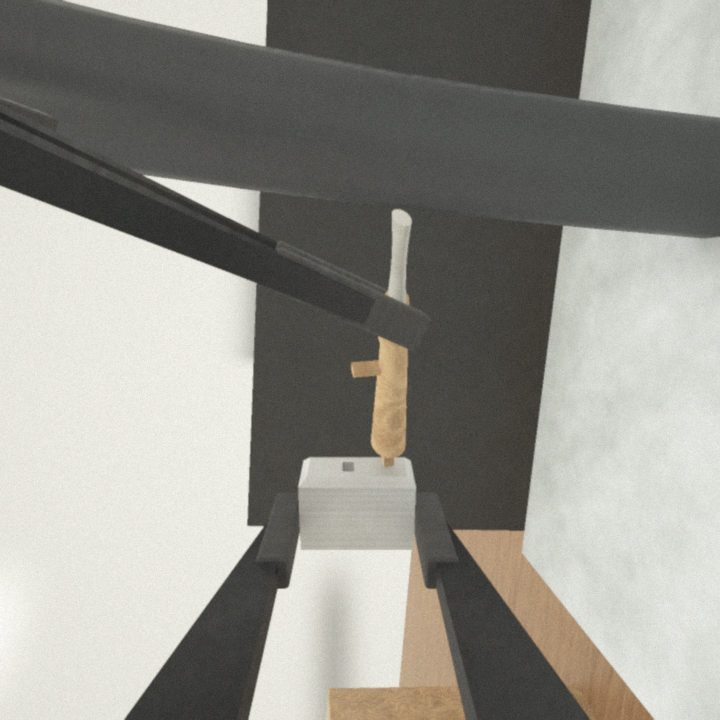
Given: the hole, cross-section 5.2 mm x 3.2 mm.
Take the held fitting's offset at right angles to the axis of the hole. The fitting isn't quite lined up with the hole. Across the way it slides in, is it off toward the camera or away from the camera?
away
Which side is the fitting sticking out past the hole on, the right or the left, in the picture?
right
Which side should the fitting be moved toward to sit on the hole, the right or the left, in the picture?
left
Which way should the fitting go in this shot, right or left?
It should go left.
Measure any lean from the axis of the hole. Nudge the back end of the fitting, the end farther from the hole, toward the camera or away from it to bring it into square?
Away from it
